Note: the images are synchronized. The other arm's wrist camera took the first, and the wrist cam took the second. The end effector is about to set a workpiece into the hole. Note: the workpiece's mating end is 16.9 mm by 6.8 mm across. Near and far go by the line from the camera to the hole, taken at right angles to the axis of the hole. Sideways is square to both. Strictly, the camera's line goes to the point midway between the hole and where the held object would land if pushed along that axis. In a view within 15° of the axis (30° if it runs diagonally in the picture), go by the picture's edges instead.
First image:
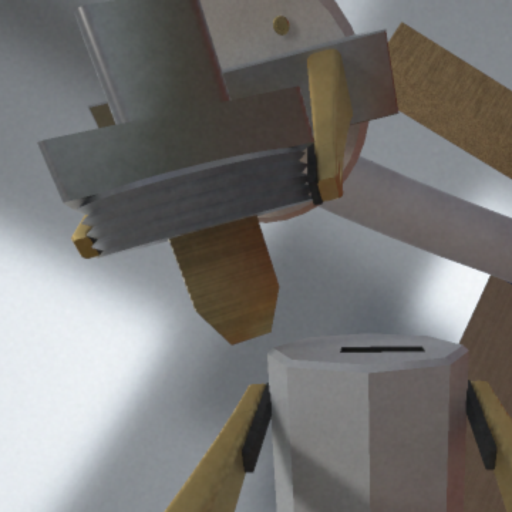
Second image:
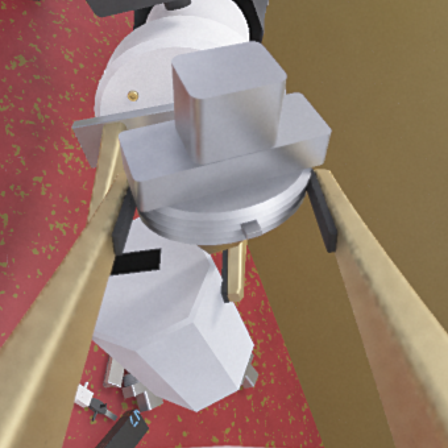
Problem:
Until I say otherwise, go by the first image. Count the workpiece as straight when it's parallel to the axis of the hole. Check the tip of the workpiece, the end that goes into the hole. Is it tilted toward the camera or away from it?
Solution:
Away from it
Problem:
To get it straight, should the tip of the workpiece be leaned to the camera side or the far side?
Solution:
Lean it 4° to the camera side.
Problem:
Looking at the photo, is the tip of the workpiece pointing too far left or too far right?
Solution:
It's pointing too far right.
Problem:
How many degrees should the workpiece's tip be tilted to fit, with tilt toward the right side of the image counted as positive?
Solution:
-14°
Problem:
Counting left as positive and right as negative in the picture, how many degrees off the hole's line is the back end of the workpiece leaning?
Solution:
14°
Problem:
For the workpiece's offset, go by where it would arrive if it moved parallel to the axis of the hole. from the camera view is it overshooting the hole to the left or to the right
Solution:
to the left
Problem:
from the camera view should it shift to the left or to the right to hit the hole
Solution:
to the right
